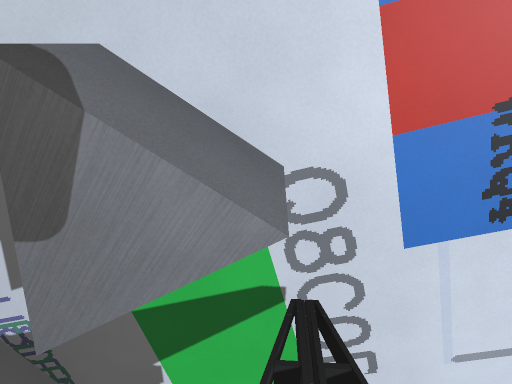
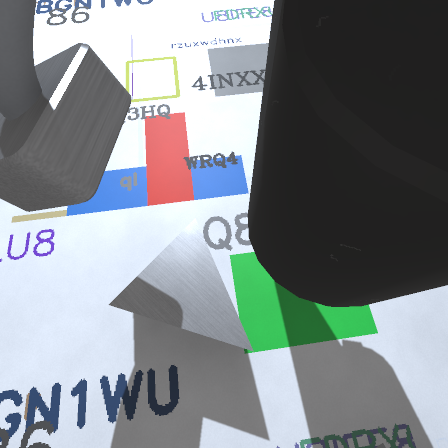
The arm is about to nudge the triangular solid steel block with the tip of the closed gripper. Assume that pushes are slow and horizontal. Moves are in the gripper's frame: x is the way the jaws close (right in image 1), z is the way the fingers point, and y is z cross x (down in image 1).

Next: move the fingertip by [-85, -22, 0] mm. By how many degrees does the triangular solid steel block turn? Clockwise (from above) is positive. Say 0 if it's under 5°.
26
